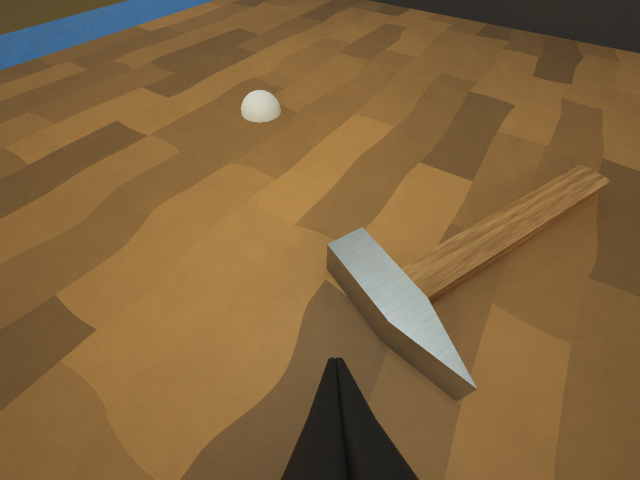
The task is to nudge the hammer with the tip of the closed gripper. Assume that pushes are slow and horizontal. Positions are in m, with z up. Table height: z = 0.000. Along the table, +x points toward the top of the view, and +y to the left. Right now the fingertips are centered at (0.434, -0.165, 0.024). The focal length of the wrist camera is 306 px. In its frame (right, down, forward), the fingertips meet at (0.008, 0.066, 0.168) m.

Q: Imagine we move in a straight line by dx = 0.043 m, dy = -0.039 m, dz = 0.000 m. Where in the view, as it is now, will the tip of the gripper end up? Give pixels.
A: (394, 291)

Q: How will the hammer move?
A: It slides along with almost no turn.

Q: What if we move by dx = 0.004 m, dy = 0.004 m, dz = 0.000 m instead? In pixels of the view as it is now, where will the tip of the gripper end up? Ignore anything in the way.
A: (328, 353)
